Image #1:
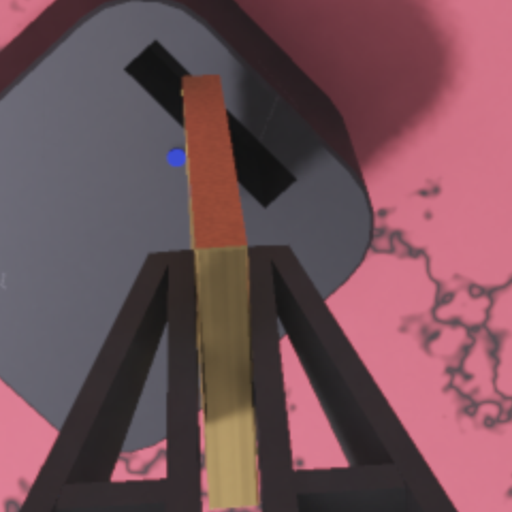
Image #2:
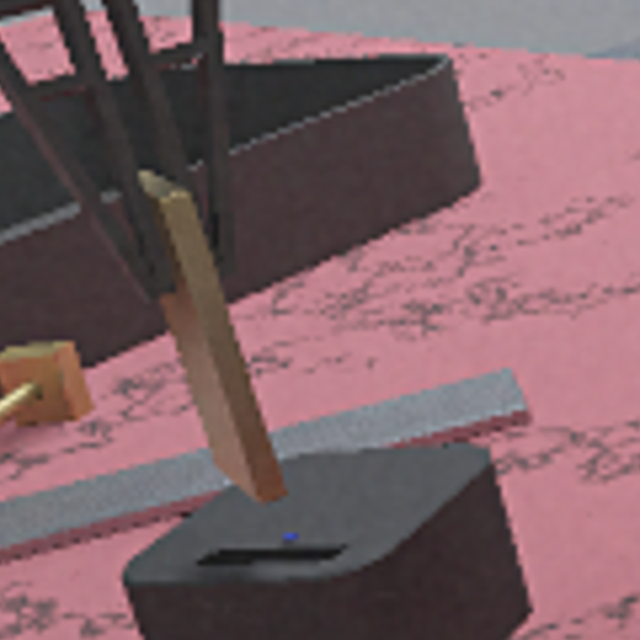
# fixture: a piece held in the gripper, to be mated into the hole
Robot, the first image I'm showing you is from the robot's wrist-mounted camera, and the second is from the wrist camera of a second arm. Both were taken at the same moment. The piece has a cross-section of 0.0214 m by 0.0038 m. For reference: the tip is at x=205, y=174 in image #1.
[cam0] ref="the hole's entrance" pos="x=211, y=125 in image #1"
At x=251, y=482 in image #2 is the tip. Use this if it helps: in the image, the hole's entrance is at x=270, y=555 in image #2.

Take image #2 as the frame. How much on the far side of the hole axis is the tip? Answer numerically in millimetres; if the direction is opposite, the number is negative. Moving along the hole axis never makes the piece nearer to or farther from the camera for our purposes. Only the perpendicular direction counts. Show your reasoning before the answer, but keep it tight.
Image #2: tip at x=251, y=482, hole at x=270, y=555
Image #1: tip at x=205, y=174, hole at x=211, y=125
Let g be the gap along the axis, d the offset away from image #2's camera, and s the offset to the right in image #2
s ≈ 0.6 mm
In image #2 it looks 10.1 mm out along the axis: 0.94 g + 0.33 d = 10.1
In image #1 it looks 5.0 mm out along the axis: 0.34 g + 0.92 d - 0.21 s = 5.0
Solving: g = 10.1 mm, d = 1.8 mm
So: 1.8
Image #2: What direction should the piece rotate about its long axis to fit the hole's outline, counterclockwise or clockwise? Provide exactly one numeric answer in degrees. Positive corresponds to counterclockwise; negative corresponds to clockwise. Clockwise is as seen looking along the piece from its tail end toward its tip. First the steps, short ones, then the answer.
Across its tip, its midline runs from x=238, y=487 to x=265, y=477
Matched to the hole, that would run from x=244, y=488 to x=259, y=476
So it's rolled about 41° clockwise
So: 41
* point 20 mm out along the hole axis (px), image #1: x=217, y=196
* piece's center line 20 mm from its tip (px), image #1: x=214, y=257
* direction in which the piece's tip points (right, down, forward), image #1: [-0.07, -0.21, 0.97]
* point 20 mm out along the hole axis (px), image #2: x=227, y=418
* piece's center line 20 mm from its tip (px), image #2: x=205, y=342
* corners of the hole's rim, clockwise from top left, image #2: x=191, y=566, x=211, y=550, x=349, y=545, x=331, y=560
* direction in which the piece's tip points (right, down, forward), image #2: [0.21, 0.90, 0.38]
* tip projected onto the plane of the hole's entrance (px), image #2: x=272, y=550
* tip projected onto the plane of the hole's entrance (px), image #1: x=203, y=139
